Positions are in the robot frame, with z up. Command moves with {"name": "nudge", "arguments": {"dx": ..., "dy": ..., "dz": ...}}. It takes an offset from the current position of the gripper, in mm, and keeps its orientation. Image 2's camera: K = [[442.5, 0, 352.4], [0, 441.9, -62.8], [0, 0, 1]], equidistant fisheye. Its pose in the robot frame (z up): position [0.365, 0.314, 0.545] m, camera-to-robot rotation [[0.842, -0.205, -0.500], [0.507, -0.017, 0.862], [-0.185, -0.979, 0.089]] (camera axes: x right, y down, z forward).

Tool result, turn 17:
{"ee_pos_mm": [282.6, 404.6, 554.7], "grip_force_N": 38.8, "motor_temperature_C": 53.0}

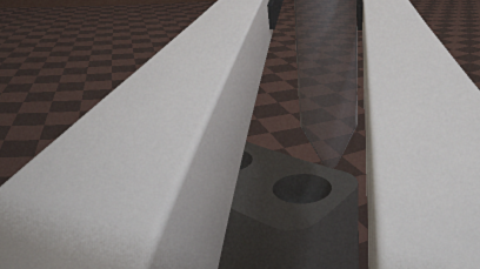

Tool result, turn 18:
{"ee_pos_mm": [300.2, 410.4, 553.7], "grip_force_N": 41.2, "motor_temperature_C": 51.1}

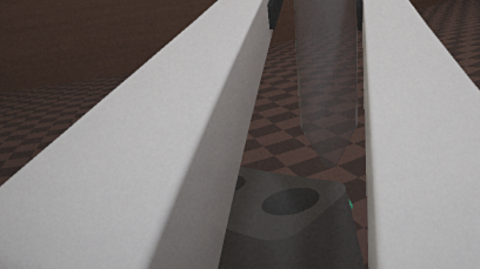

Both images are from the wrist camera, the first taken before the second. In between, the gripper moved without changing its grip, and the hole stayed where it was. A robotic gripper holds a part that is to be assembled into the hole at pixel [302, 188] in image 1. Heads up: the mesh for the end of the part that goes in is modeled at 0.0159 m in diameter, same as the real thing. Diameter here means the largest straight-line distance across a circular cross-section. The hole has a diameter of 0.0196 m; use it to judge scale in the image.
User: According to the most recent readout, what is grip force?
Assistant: 41.2 N
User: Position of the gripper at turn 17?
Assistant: [282.6, 404.6, 554.7]
